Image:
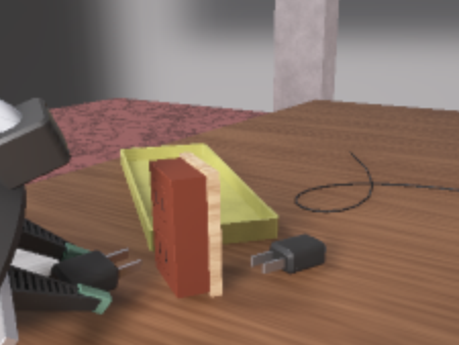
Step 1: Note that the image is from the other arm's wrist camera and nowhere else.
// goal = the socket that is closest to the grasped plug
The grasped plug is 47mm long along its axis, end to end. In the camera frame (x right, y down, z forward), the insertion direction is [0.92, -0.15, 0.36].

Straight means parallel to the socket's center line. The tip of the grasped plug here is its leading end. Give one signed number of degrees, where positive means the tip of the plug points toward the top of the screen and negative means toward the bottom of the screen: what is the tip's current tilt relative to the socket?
9
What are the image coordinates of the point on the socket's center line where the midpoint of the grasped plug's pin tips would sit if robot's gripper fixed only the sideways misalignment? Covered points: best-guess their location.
[134, 256]
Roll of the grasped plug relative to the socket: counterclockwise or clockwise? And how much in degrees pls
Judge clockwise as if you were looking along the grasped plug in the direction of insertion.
Can't tell exactly from this view: somewhere between 49° clockwise and 10° clockwise. A closer look or another angle would help.
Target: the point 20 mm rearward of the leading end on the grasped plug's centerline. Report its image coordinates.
[103, 269]
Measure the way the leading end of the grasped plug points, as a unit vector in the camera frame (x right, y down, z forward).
[0.73, -0.28, 0.62]
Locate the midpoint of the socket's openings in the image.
[162, 252]
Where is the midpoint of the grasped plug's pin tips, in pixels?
[134, 258]
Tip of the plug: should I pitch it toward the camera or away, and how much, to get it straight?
Toward, 18°
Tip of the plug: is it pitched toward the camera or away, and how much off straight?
Away, 18°
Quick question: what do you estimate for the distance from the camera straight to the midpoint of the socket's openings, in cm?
32.7 cm
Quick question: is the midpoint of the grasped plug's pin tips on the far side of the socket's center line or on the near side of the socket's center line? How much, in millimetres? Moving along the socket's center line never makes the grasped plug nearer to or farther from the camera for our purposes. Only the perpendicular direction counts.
Unclear from this view: somewhere between 10.0 mm to the near side and 12.0 mm to the far side. I'd look again from closer, or from another side.
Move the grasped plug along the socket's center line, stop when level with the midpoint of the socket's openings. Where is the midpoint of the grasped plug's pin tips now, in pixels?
[162, 253]
